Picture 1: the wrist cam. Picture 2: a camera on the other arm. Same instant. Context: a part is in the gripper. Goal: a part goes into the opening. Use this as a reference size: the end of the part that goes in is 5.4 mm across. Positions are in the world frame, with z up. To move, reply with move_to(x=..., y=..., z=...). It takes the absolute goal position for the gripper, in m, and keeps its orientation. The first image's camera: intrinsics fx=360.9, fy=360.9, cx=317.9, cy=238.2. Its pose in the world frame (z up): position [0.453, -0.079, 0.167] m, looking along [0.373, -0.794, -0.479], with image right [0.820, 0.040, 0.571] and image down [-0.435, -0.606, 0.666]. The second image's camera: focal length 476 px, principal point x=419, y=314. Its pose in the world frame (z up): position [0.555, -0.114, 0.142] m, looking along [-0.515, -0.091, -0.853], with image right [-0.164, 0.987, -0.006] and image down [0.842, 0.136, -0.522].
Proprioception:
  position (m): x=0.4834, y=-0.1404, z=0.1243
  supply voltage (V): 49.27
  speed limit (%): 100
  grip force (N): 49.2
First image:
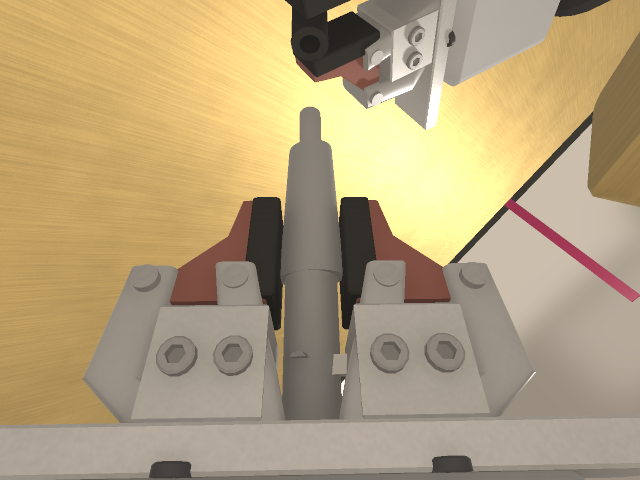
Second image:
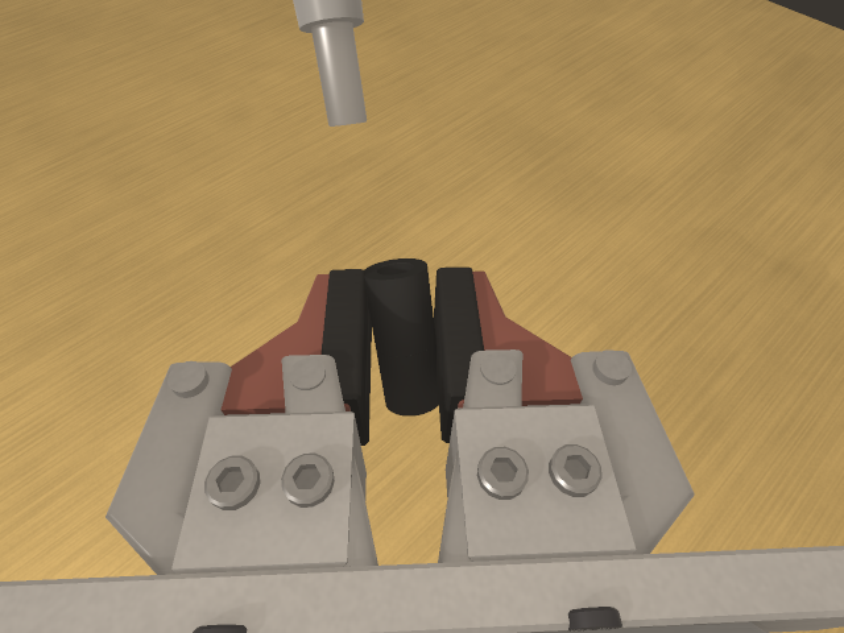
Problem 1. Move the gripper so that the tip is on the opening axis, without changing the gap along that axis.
move_to(x=0.4829, y=-0.1368, z=0.1249)
